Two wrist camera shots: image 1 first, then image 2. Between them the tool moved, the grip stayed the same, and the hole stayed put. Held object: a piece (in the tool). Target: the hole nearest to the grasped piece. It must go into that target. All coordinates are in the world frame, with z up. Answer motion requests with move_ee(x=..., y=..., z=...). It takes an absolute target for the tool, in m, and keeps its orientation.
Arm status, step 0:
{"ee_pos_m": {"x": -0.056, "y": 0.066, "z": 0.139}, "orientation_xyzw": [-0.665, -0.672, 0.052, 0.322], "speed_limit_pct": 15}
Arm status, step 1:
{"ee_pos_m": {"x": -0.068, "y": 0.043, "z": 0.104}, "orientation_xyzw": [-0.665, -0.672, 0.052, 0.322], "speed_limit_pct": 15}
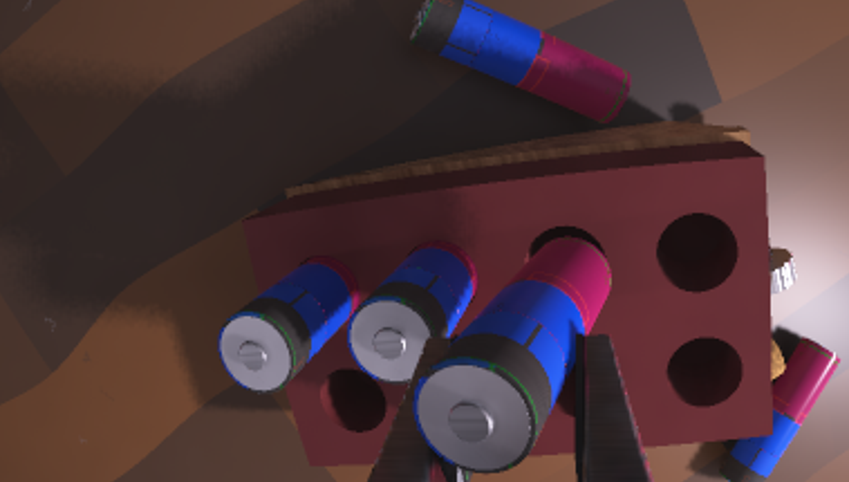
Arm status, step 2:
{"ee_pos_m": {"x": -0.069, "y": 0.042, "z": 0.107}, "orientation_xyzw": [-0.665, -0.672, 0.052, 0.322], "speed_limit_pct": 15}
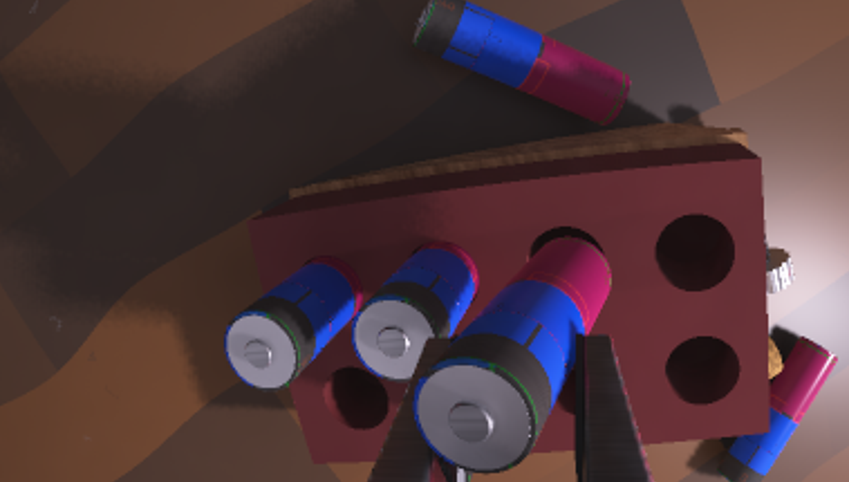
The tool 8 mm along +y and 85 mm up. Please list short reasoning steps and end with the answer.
Now at {"x": -0.069, "y": 0.042, "z": 0.107}
Move by {"x": 0.000, "y": 0.008, "z": 0.085}
x: -0.069 + 0.000 = -0.069
y: 0.042 + 0.008 = 0.050
z: 0.107 + 0.085 = 0.192
Answer: move_ee(x=-0.069, y=0.050, z=0.192)

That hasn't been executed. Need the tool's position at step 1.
{"x": -0.068, "y": 0.043, "z": 0.104}
